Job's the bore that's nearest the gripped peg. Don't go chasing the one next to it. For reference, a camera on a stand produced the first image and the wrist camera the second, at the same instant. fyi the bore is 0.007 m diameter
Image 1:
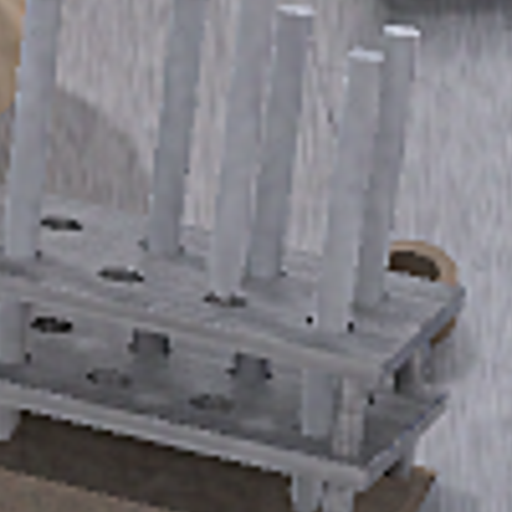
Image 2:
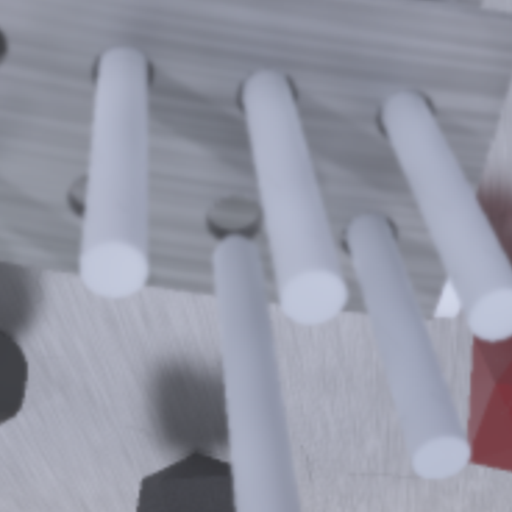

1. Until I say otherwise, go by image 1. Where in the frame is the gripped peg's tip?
(222, 295)
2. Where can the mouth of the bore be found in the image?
(225, 299)
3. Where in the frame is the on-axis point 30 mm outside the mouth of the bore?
(248, 111)
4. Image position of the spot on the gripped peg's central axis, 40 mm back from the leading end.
(253, 42)
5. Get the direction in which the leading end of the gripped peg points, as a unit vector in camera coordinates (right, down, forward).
[-0.12, 0.92, 0.38]
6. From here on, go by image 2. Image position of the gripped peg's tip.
(234, 243)
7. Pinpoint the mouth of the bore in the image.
(235, 220)
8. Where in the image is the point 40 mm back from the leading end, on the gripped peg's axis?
(261, 457)
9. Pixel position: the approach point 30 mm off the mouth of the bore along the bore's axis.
(255, 366)
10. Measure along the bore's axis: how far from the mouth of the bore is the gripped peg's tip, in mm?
1.3 mm
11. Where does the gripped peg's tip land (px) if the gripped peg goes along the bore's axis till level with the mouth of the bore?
(233, 237)
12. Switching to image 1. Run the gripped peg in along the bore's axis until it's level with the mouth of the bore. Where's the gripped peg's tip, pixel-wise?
(221, 303)
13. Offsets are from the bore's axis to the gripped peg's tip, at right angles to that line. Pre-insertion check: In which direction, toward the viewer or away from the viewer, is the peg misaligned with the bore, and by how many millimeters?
Toward the viewer, 2.5 mm
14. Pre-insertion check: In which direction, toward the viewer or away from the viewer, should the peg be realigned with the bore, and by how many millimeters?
Away from the viewer, 2.5 mm
